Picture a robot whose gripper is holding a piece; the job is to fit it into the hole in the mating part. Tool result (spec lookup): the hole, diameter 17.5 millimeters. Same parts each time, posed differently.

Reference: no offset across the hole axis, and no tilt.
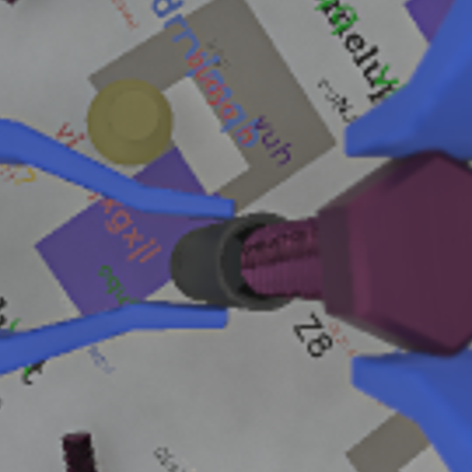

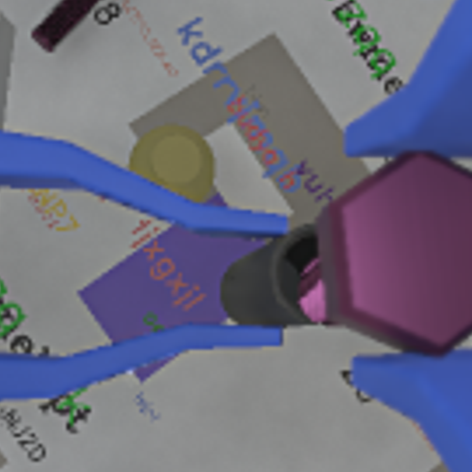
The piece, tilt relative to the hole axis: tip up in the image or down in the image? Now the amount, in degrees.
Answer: 2° down

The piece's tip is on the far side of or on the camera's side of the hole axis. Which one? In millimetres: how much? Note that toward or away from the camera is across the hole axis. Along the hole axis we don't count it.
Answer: 0.8 mm to the far side
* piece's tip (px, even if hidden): x=332, y=292

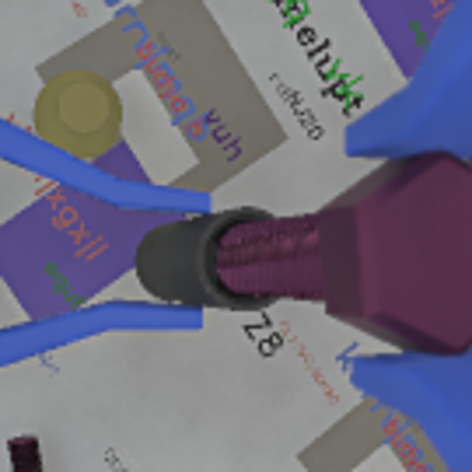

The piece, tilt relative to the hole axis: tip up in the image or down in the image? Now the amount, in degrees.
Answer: 0°

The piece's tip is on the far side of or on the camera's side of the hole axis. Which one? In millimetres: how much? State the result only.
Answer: 0.0 mm
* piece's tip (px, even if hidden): x=249, y=259

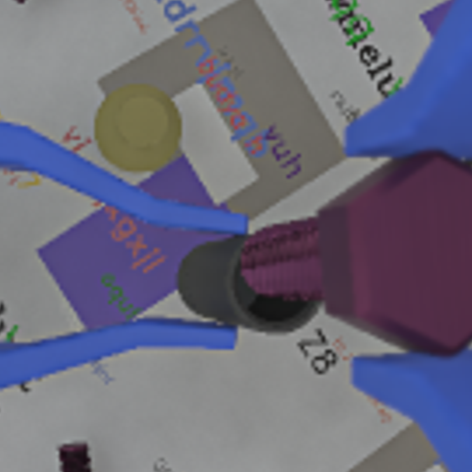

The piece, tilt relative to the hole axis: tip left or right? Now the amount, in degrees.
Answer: 0°

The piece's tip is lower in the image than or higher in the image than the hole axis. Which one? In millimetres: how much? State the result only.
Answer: 4.5 mm higher
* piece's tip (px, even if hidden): x=274, y=261

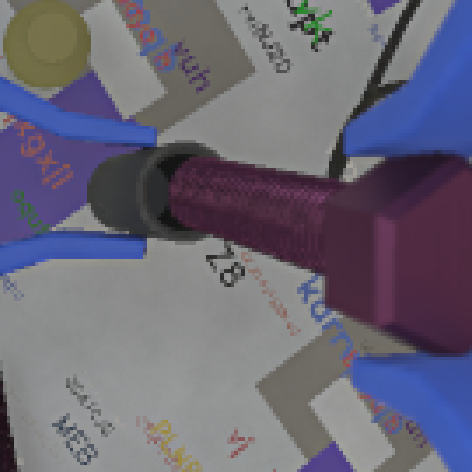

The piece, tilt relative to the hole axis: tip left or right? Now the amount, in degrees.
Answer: 7° left

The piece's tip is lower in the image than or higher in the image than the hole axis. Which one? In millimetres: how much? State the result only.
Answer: 0.2 mm lower
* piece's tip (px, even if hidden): x=201, y=193

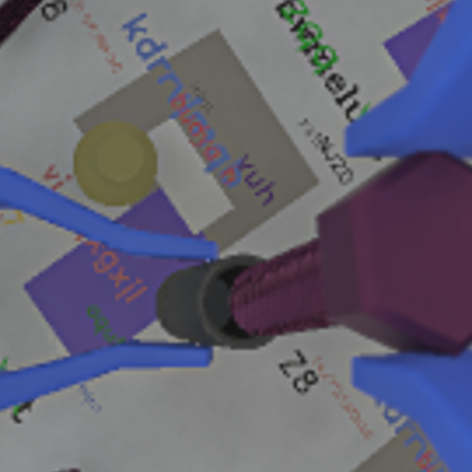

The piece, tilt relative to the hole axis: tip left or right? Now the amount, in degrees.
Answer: 1° left

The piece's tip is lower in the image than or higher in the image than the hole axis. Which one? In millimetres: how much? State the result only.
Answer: 0.0 mm
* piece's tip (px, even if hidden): x=263, y=301
